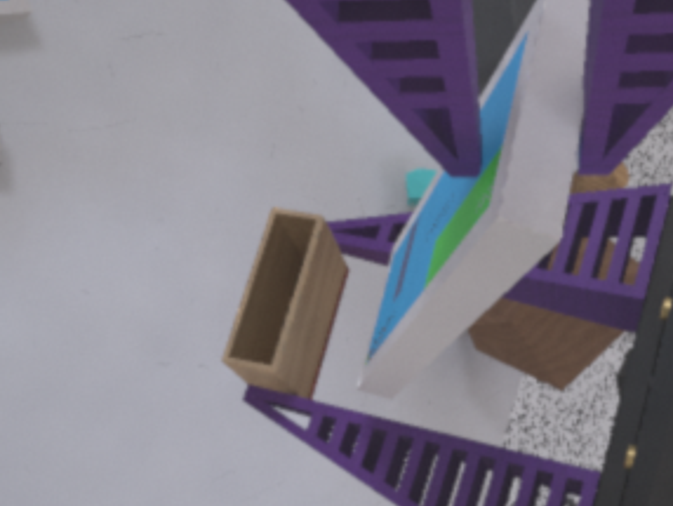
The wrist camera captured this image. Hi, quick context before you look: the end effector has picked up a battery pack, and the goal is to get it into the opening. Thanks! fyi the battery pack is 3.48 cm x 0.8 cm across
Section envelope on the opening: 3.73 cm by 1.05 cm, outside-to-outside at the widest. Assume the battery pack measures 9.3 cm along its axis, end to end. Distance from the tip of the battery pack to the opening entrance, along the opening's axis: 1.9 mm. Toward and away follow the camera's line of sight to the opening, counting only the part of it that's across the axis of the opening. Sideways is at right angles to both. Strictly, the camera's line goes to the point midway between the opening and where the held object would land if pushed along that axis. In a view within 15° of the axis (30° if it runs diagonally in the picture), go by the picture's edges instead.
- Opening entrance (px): (273, 286)
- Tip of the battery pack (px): (392, 321)
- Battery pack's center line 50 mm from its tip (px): (454, 237)
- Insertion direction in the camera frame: [0.06, 0.33, 0.94]
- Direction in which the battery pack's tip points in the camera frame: [-0.30, 0.27, 0.91]
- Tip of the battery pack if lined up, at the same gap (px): (271, 283)
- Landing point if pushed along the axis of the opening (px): (393, 324)
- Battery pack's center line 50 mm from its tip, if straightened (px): (346, 217)
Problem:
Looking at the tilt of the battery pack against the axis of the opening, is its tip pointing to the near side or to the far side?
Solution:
Far side
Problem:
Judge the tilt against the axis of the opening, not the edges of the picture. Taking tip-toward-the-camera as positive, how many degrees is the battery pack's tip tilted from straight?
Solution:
-14 degrees
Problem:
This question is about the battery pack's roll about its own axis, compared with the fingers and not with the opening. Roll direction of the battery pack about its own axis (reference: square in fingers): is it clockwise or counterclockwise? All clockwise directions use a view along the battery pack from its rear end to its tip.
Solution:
Clockwise
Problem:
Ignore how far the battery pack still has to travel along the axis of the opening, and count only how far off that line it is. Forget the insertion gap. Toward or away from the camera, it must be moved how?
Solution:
Away from the camera
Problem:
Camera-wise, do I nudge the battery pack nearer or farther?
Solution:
farther
